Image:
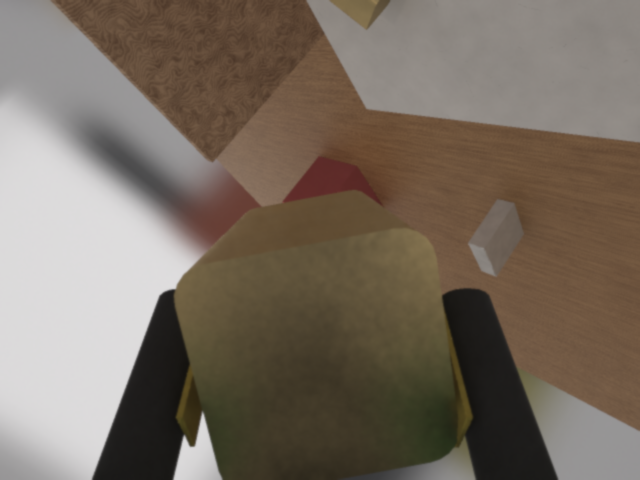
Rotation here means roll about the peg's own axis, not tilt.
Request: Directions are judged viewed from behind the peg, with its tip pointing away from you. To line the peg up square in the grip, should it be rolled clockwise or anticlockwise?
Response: Clockwise

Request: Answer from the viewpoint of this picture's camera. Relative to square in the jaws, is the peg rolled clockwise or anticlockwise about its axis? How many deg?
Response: Anticlockwise, 10.2 degrees

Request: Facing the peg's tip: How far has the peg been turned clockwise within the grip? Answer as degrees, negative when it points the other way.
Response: 10.2
